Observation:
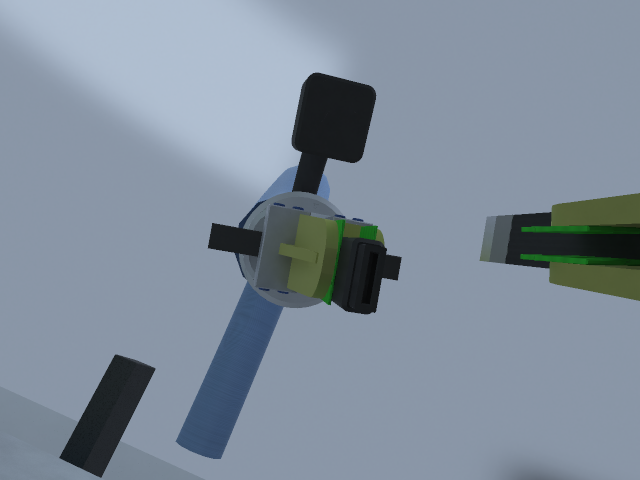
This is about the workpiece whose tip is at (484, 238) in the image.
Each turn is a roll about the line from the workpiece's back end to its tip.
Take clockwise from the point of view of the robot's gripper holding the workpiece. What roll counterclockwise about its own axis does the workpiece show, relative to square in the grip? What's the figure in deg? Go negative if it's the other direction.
-8
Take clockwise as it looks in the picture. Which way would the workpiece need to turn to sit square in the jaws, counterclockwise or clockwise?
counterclockwise
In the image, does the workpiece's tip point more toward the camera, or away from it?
away
